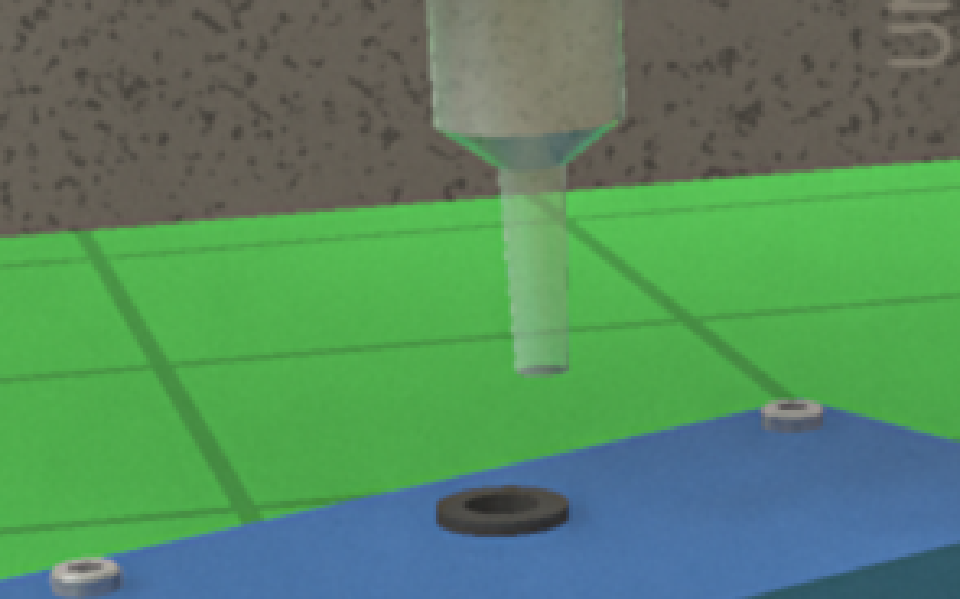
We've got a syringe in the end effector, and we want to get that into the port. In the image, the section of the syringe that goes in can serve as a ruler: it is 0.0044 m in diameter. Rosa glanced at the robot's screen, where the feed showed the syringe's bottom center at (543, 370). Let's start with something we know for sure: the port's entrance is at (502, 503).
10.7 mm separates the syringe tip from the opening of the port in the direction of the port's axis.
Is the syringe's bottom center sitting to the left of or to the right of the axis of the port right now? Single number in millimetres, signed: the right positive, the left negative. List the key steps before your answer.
Bottom at (543, 370), port at (502, 503)
Gap along the axis ≈ 10.7 mm
Pushed straight in, it lands at (548, 524)
Its miss has a component of 45.3 px to the right
Scale that way ≈ 14.64 px/mm
Offset = 45.3 / 14.64 = 3.1 mm
Answer: +3.1

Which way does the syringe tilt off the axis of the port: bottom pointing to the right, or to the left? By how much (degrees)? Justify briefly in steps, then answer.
Bottom at (543, 370)
20 mm back along its center line: (527, 73)
If it were straight, that would be at (533, 73)
The difference has a component of 6.1 px to the left
At about 15.29 px/mm, that's 6.1 / 15.29 = 0.4 mm
Its upper end leans asin(0.4 / 20) = 1° that way, so its bottom points to the right
Answer: 1° right

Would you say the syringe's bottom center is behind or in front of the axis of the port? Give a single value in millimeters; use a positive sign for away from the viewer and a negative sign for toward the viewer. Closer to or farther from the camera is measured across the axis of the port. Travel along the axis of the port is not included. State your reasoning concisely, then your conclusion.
Bottom at (543, 370), port at (502, 503)
Gap along the axis ≈ 10.7 mm
Pushed straight in, it lands at (548, 524)
Its miss has a component of 21.7 px toward the viewer
Scale that way ≈ 4.05 px/mm
Offset = 21.7 / 4.05 = 5.4 mm
Answer: -5.4

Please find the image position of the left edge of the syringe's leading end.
(516, 372)

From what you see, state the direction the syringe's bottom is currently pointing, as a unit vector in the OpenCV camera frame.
[0.07, 0.97, 0.25]
